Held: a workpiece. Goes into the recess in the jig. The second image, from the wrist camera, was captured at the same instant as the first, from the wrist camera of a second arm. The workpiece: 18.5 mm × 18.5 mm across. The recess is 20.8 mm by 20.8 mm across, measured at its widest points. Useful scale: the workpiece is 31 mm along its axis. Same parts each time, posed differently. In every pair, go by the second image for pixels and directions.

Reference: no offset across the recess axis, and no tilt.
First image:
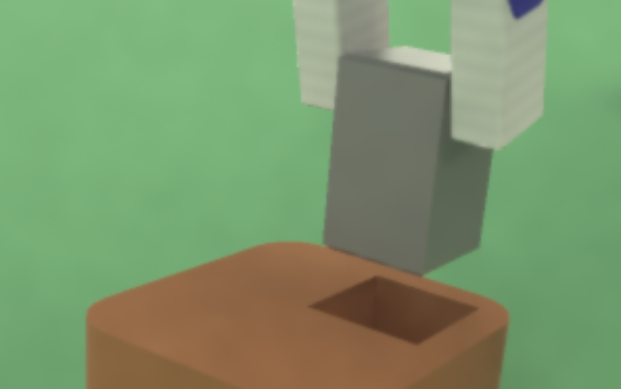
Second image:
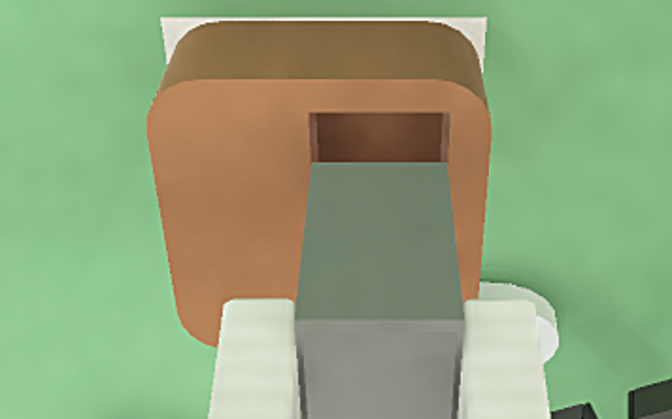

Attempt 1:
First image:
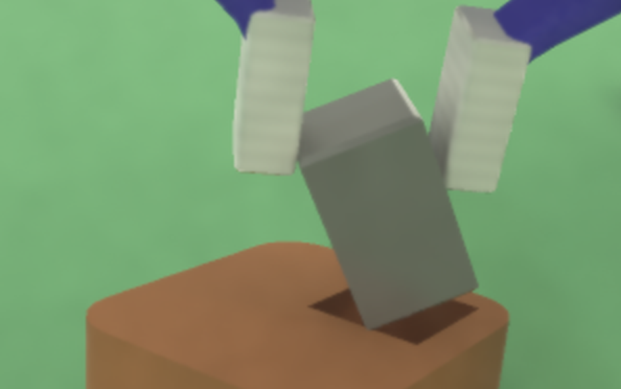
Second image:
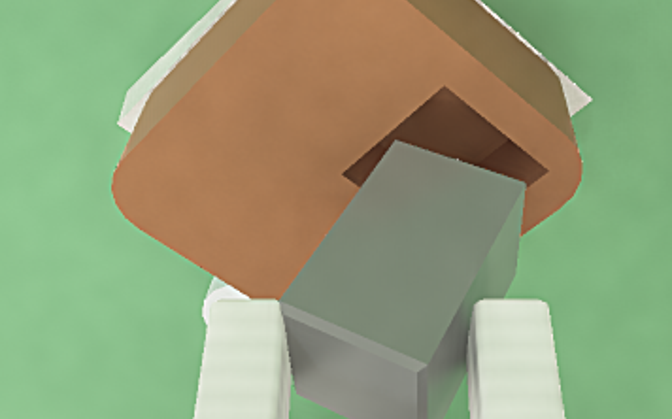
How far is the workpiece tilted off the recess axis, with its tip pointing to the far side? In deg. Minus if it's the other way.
-5
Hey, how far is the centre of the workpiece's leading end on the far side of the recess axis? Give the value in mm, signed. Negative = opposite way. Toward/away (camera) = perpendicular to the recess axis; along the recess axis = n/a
+1.9
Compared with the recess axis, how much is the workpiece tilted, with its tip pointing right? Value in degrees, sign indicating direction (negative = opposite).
+26
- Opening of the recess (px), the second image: (444, 172)
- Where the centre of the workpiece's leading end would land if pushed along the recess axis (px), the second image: (458, 182)

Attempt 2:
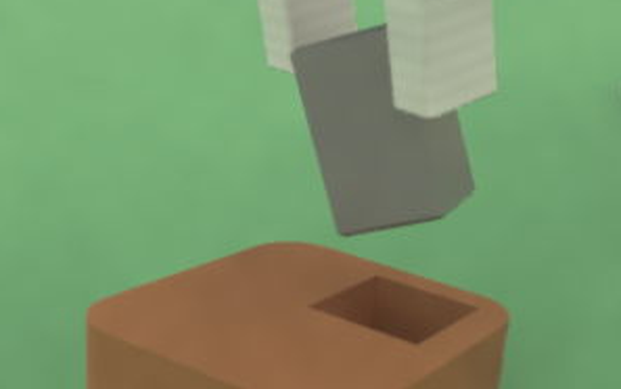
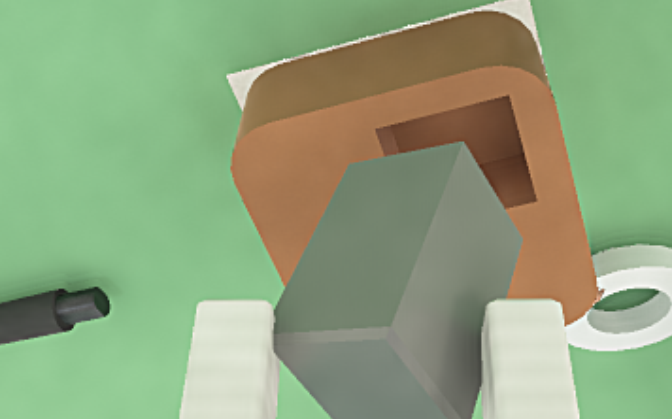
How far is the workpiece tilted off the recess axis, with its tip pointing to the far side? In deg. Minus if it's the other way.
-8
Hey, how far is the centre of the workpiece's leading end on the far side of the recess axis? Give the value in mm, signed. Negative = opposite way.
-5.4
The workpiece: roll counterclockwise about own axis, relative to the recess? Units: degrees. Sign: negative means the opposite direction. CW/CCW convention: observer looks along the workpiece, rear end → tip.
+12
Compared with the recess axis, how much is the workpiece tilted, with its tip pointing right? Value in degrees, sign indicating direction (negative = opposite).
+20
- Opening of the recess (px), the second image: (458, 166)
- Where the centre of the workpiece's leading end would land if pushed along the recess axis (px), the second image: (432, 140)

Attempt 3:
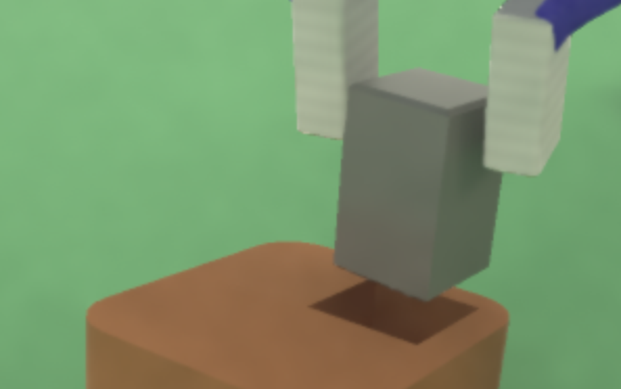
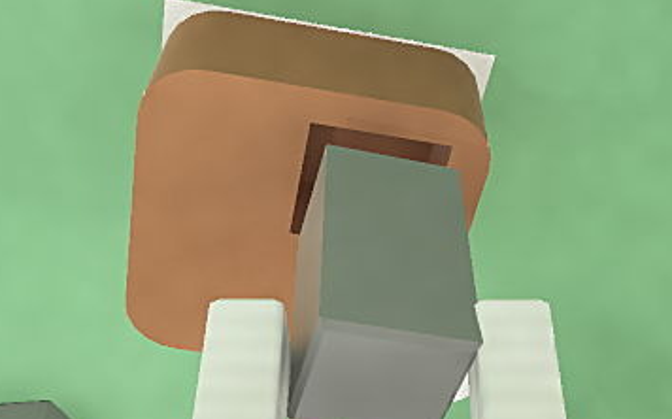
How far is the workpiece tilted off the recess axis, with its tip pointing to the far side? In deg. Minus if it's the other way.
-5
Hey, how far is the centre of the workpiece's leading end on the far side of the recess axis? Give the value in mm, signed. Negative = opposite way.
-2.8
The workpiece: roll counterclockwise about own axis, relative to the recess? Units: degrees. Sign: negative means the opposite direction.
-3
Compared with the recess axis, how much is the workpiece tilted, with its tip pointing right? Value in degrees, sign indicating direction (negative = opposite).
-1
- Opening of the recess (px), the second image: (368, 191)
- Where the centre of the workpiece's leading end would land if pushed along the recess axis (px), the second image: (376, 176)

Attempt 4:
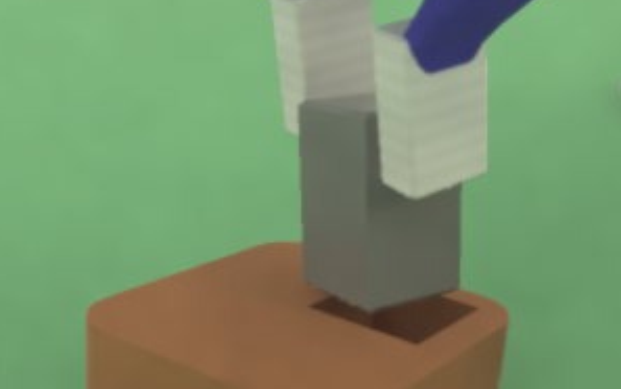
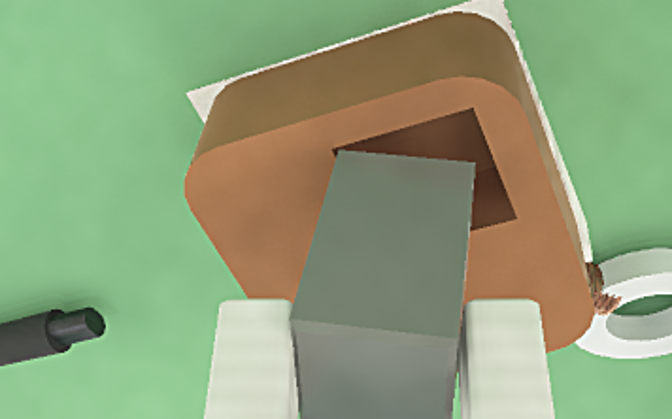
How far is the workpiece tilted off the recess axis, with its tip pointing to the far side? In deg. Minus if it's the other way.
-3
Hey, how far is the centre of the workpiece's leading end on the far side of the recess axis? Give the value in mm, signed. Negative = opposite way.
+1.3
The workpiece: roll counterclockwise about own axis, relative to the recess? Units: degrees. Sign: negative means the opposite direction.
-21
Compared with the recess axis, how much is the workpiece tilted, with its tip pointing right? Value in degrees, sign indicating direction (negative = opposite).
+6
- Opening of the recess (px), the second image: (426, 184)
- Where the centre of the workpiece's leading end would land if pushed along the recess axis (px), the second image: (406, 191)
